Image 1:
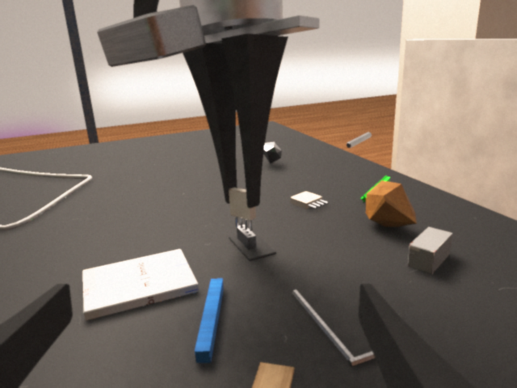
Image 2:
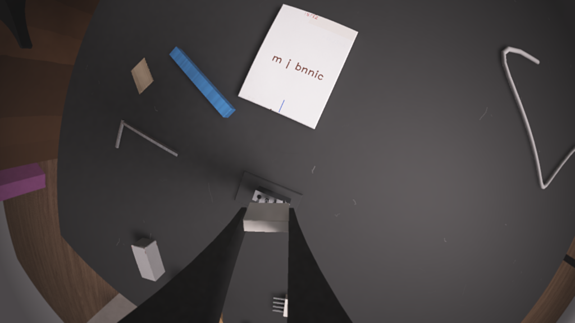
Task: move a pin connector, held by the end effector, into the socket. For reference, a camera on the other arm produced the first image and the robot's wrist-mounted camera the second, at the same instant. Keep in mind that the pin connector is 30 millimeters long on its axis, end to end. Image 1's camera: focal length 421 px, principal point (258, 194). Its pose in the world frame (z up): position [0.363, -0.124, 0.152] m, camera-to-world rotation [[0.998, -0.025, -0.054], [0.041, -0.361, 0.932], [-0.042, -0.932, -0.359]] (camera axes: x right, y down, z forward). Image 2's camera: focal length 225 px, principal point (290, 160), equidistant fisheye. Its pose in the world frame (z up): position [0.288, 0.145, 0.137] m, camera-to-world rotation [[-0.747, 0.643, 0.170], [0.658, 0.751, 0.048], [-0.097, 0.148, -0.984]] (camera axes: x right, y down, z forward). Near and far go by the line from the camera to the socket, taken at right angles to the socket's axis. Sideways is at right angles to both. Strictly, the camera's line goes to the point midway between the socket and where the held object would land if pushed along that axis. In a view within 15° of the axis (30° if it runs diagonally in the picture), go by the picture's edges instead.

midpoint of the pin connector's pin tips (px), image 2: (271, 200)
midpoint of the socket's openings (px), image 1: (245, 230)
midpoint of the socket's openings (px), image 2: (270, 201)
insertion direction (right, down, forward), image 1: [0.04, 0.93, 0.36]

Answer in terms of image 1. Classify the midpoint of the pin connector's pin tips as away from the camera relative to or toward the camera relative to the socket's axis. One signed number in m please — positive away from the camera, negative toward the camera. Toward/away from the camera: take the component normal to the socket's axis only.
-0.0005
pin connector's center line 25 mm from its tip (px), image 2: (266, 221)

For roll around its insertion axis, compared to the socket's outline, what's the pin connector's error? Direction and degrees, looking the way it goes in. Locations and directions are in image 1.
Counterclockwise 21.1°
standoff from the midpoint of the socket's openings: 0.0021 m
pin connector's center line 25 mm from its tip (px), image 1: (241, 196)

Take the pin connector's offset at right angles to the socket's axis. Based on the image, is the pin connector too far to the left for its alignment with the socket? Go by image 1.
Yes

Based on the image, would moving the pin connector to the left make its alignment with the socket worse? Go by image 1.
Yes
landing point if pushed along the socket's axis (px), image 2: (271, 199)
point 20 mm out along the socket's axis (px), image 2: (263, 214)
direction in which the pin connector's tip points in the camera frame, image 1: [0.05, 0.97, 0.24]
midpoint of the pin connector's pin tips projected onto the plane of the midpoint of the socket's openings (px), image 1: (244, 231)

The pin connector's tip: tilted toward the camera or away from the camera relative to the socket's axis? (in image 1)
toward
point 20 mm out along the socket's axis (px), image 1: (244, 206)
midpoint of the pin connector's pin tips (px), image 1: (243, 228)
